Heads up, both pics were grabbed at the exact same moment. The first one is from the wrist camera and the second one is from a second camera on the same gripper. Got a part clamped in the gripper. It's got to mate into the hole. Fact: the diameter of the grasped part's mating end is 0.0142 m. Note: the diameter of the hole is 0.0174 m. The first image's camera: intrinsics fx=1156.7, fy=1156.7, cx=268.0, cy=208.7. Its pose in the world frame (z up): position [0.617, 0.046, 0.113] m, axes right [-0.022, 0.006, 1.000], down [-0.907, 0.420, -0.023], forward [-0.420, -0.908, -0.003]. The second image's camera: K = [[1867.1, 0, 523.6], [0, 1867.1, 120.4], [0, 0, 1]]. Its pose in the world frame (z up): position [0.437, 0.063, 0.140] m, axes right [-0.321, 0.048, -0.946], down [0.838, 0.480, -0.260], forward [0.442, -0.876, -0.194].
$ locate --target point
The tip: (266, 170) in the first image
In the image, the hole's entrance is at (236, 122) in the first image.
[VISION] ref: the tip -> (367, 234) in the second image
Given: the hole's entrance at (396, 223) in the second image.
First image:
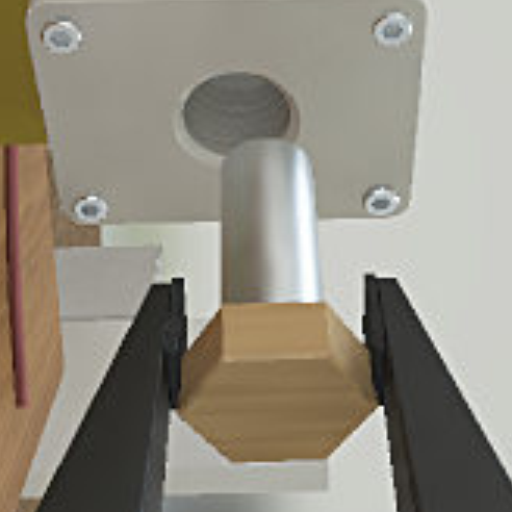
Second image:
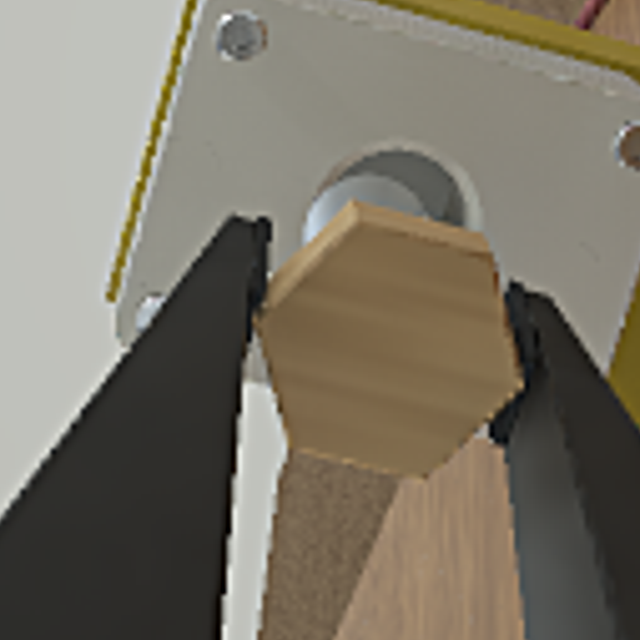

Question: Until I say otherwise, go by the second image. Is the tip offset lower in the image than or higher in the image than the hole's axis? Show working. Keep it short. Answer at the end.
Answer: Tip at (367, 234), hole at (396, 223)
Gap along the axis ≈ 11.3 mm
Pushed straight in, it lands at (360, 210)
Its miss has a component of 13.4 px up in the image
Scale that way ≈ 8.07 px/mm
Offset = 13.4 / 8.07 = 1.7 mm
=> Higher
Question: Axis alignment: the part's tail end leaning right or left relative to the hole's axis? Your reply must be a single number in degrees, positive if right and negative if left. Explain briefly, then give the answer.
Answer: Tip at (367, 234)
30 mm back along its center line: (381, 305)
If it were straight, that would be at (387, 308)
The difference has a component of 5.7 px left
At about 10.14 px/mm, that's 5.7 / 10.14 = 0.6 mm
Its tail end leans asin(0.6 / 30) = 1° that way, so its tip points right
=> -1
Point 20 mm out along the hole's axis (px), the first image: (235, 207)
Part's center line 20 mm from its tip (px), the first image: (270, 263)
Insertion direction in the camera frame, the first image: [-0.01, -0.69, 0.73]
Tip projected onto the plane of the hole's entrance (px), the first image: (265, 123)
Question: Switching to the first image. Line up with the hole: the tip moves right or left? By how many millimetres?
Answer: 4.6 mm left
